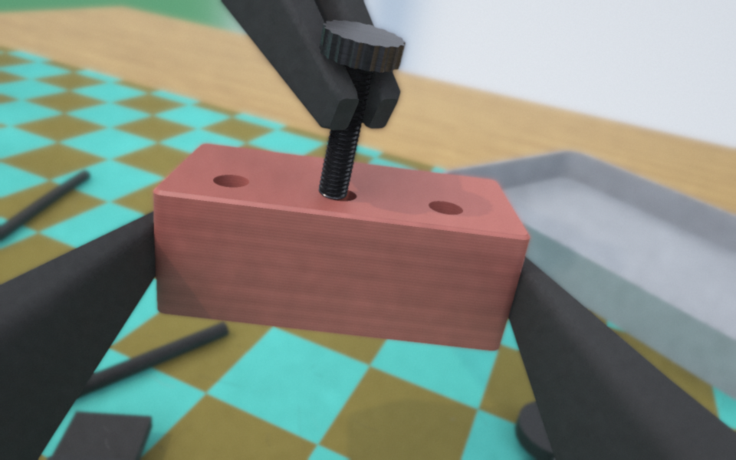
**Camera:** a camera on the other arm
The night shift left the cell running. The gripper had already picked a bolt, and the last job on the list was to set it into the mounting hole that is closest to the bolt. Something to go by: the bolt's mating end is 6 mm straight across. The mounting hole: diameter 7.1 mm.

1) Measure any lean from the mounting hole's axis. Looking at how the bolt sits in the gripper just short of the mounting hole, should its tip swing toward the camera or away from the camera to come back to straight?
Its tip should swing 8° toward the camera.
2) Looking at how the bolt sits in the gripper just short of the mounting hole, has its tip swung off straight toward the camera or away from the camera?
Its tip has swung 8° away from the camera.
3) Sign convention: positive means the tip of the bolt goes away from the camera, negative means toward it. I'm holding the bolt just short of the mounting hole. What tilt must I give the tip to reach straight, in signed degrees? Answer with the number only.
-8
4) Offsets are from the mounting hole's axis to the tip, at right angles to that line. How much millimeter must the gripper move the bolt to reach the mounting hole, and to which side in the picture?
1.4 mm to the right
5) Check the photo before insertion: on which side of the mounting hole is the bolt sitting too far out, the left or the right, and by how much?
The left, 1.4 mm
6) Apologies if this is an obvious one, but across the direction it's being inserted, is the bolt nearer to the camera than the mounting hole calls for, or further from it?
nearer
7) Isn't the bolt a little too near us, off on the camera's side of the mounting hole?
Yes
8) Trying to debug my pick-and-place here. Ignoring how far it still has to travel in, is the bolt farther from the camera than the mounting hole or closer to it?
Closer
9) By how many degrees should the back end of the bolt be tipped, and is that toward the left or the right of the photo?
5°, toward the left.
